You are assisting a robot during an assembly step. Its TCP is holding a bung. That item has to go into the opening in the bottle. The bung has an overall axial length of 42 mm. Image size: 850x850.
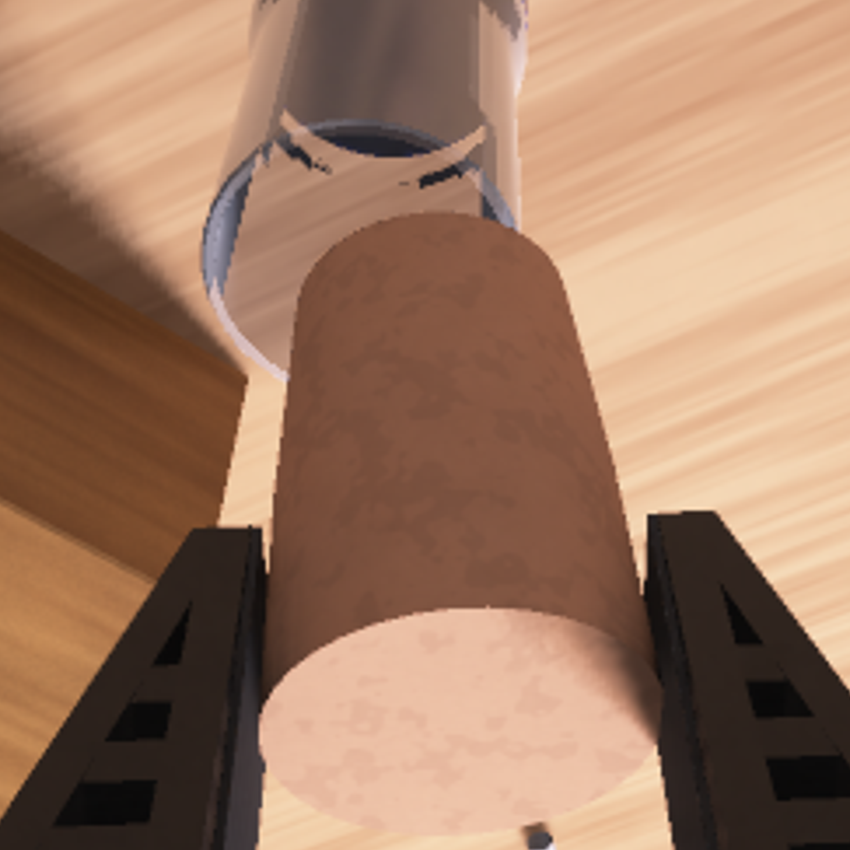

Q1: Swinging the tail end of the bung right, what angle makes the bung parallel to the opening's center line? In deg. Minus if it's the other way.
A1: -5
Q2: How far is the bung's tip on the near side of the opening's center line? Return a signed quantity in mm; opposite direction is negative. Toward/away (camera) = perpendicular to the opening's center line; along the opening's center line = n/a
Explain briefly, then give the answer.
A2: Tip at (432, 315), opening at (362, 269)
Gap along the axis ≈ 12.3 mm
Pushed straight in, it lands at (435, 247)
Its miss has a component of 28.0 px to the near side
Scale that way ≈ 9.54 px/mm
Offset = 28.0 / 9.54 = 2.9 mm
=> 2.9
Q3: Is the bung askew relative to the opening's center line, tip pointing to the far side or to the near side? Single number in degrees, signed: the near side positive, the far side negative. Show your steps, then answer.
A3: If it were straight, the bung would be seen about 30° from end-on
It's seen about 44° from end-on
Its tail end leans 44 - 30 = 14° to the far side, so its tip points to the near side
=> 14
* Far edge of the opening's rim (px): (353, 392)
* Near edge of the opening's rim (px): (371, 135)
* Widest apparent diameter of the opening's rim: 295 px
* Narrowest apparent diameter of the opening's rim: 256 px
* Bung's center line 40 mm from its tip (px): (462, 710)
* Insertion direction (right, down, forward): [-0.01, -0.53, 0.85]
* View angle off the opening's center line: 29°
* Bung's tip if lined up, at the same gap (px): (354, 338)
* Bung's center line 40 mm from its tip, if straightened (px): (419, 619)
